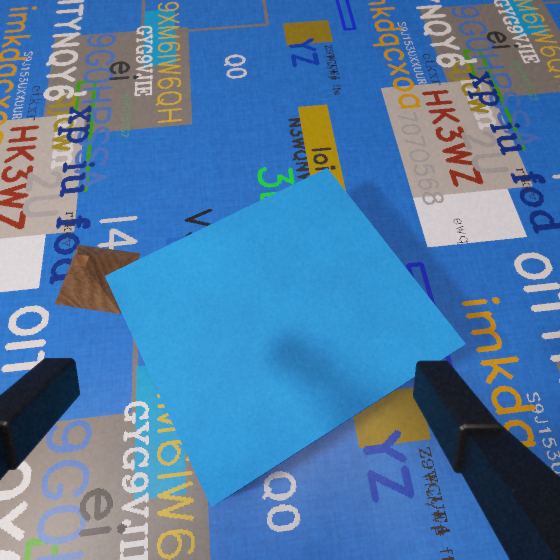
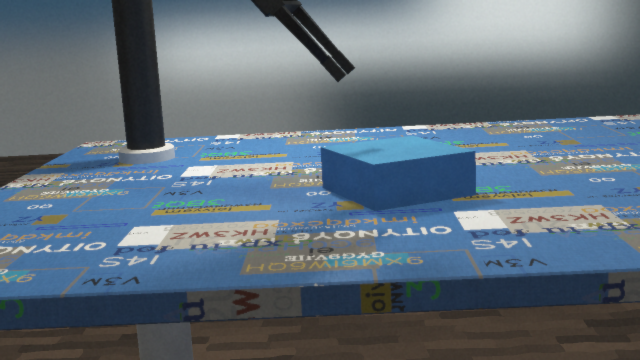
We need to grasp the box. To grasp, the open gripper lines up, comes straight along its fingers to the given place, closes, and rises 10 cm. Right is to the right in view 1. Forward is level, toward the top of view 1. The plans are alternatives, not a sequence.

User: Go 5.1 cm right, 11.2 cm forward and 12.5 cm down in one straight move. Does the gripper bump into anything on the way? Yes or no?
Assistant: Yes

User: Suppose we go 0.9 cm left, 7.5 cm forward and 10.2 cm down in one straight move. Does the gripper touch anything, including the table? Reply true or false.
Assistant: true

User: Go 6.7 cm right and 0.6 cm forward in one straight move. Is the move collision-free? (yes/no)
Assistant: yes

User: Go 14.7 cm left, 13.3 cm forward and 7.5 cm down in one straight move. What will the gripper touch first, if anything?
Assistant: Nothing

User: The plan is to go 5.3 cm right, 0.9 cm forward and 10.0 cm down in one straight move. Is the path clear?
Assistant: No
